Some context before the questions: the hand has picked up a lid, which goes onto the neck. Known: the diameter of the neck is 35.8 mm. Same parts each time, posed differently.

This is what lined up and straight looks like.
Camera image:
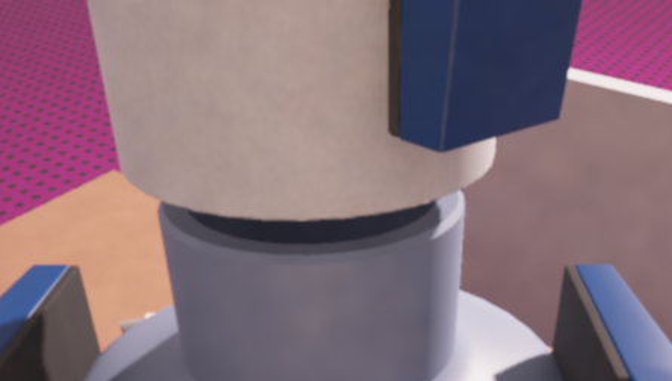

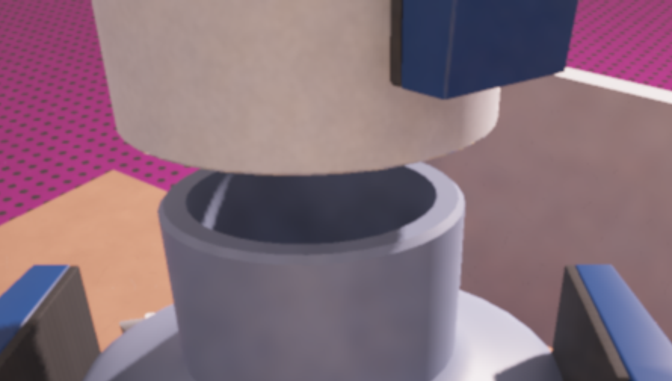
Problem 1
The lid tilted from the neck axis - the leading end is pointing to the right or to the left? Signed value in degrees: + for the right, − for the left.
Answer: 0

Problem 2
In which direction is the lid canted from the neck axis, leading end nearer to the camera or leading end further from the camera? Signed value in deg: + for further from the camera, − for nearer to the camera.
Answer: 0
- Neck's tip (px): (312, 192)
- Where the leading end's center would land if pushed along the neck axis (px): (314, 189)

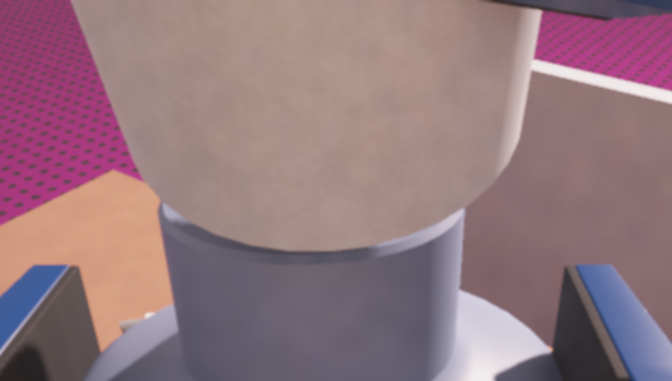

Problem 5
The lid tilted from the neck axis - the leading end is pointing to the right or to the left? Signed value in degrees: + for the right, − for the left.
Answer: 3

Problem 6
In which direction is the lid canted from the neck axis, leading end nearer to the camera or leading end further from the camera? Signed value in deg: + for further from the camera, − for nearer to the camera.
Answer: 23
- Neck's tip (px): (312, 192)
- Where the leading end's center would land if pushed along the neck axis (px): (329, 200)
